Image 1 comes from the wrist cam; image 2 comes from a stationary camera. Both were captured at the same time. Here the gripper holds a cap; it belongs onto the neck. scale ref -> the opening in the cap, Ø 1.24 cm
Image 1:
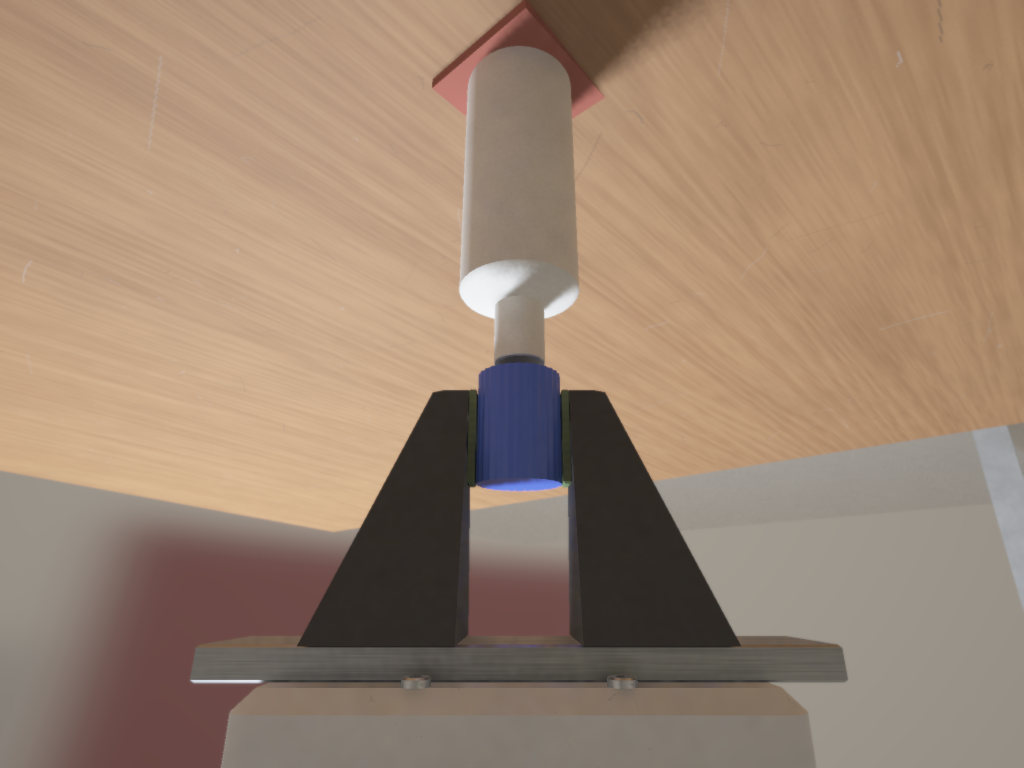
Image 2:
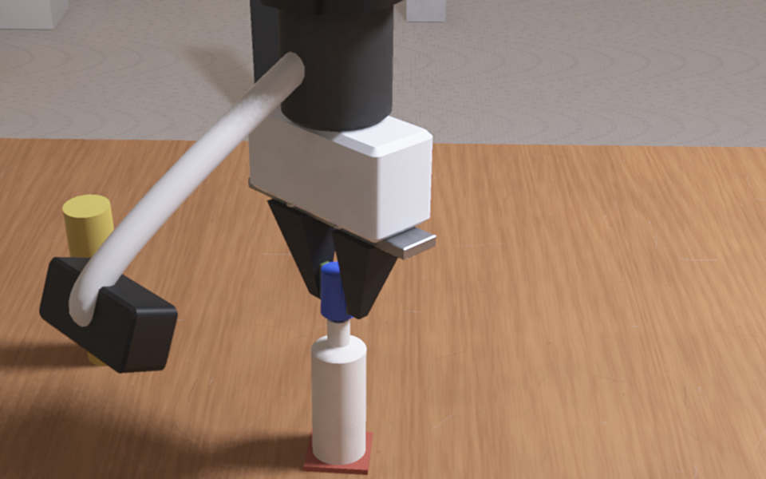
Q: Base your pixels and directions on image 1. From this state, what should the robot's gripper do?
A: It's lined up and straight, so push it straight on.
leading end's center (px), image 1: (519, 376)
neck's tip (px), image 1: (519, 364)
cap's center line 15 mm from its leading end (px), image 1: (519, 441)
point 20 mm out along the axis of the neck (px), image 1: (519, 449)
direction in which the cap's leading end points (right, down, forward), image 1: [0.00, -0.95, 0.32]
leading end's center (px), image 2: (338, 312)
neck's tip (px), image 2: (338, 317)
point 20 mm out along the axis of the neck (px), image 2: (338, 283)
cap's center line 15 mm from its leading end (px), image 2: (338, 286)
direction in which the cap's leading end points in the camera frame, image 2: [-0.03, 0.91, 0.42]
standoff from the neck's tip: 3.1 mm
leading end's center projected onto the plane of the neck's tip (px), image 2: (338, 317)
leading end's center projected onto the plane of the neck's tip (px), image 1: (519, 364)
